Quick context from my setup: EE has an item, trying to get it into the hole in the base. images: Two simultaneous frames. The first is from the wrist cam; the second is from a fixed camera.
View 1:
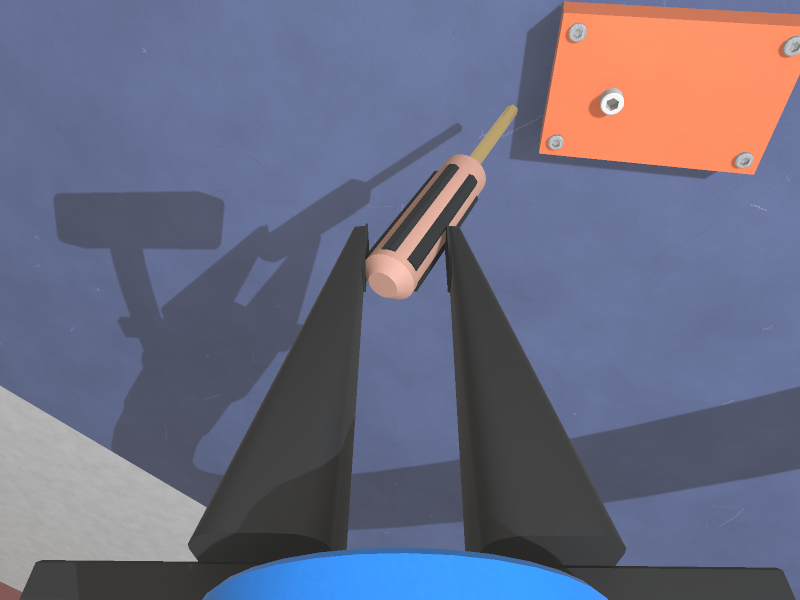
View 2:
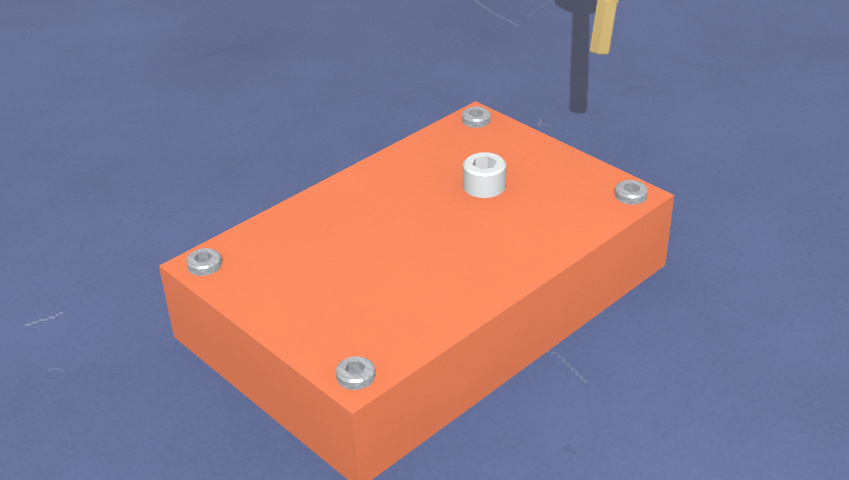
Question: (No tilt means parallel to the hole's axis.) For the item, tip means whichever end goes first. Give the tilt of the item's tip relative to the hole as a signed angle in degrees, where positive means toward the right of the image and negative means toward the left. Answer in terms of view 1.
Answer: +14°
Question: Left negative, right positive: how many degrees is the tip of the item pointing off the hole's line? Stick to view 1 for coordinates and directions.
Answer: 14°
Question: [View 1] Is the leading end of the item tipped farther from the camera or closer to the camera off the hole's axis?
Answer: Closer
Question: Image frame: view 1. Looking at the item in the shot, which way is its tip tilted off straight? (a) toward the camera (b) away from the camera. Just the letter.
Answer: a
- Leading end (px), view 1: [512, 109]
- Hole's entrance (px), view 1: [612, 104]
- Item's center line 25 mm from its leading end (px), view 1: [488, 142]
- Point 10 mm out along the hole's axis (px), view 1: [614, 115]
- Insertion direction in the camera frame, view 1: [0.22, -0.63, 0.74]
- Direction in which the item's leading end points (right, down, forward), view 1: [0.44, -0.64, 0.64]
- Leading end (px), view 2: [599, 52]
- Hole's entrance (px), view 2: [484, 162]
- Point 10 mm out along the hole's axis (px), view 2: [484, 114]
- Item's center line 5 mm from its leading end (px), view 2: [603, 26]
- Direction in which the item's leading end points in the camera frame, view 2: [-0.09, 0.91, 0.41]
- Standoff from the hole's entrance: 9.2 mm
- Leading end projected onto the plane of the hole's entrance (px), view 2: [596, 93]
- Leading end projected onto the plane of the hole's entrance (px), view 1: [514, 100]
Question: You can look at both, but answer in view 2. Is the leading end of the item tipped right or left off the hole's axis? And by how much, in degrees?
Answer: 5° left
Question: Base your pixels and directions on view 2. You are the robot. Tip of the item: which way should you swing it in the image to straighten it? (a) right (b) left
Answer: a
